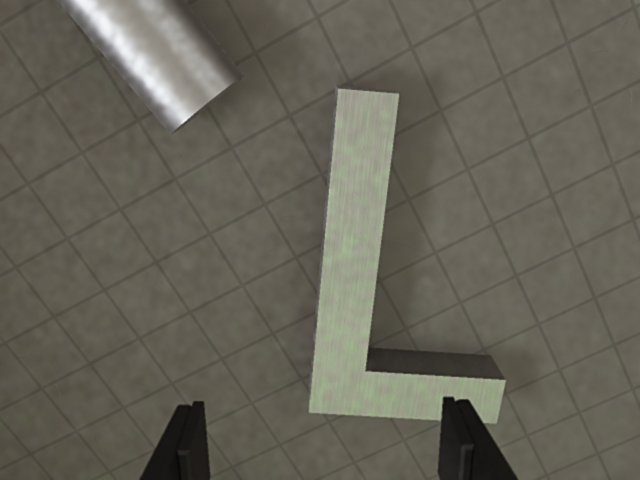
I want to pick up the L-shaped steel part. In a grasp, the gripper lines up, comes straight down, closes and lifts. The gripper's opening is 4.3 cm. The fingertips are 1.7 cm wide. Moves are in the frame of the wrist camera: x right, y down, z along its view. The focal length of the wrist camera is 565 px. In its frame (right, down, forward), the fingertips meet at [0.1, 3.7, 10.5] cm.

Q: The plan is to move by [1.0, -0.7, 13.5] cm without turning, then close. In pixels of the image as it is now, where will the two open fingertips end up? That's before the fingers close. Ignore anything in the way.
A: [295, 310] and [396, 309]

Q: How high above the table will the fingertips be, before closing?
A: 2.9 cm

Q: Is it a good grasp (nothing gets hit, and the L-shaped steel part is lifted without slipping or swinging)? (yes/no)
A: no

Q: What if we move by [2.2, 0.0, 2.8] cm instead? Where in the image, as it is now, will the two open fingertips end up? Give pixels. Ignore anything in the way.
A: [326, 396] and [508, 393]

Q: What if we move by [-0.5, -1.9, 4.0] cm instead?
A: [218, 310] and [385, 308]

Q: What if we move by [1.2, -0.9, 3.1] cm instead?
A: [282, 357] and [461, 354]

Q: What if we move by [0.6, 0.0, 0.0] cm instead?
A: [240, 438] and [471, 434]

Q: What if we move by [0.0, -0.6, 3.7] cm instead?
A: [237, 363] and [408, 360]

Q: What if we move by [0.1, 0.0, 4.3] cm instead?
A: [243, 381] and [408, 378]
